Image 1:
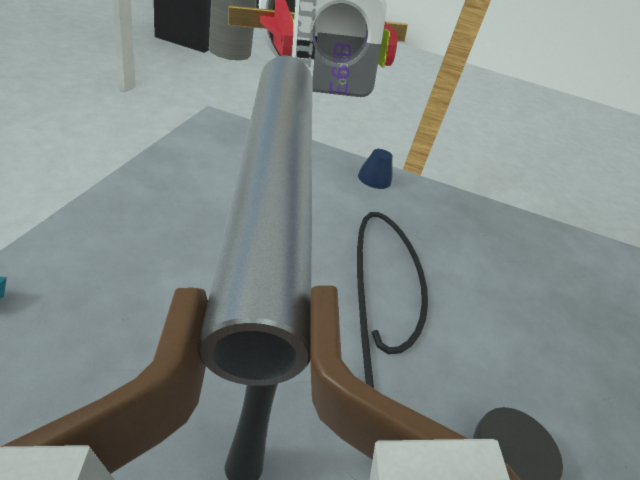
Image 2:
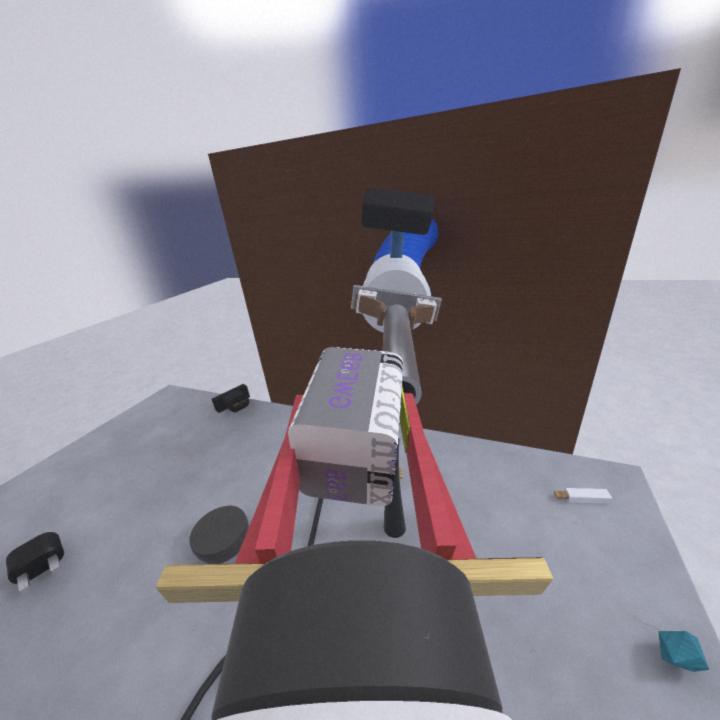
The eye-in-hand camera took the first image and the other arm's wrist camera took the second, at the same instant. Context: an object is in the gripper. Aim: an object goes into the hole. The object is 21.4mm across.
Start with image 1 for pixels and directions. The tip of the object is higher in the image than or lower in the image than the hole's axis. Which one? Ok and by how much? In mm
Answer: 16.4 mm lower
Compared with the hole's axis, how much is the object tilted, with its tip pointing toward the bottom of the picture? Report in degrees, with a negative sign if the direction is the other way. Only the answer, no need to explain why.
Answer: -9
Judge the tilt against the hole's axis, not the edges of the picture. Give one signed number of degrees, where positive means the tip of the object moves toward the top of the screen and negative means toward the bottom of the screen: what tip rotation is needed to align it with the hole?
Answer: -9
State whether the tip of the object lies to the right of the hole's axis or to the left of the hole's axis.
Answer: Left
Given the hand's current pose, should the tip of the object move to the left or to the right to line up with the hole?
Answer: Right
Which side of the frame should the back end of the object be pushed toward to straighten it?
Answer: Left
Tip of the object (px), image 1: (286, 82)
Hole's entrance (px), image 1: (340, 34)
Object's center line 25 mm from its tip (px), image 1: (283, 108)
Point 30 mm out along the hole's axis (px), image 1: (340, 46)
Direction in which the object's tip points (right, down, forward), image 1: [-0.01, -0.66, 0.76]
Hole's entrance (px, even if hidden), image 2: (360, 376)
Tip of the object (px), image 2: (401, 393)
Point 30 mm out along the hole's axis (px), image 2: (368, 343)
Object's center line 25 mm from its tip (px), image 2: (399, 371)
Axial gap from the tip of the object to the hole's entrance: 12.4 mm
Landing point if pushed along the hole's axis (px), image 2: (399, 409)
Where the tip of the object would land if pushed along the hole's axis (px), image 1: (289, 75)
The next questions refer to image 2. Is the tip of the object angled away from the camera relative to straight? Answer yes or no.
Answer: no
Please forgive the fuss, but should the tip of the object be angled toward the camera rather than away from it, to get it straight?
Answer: No
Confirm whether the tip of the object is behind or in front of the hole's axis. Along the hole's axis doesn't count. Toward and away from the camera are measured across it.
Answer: Behind
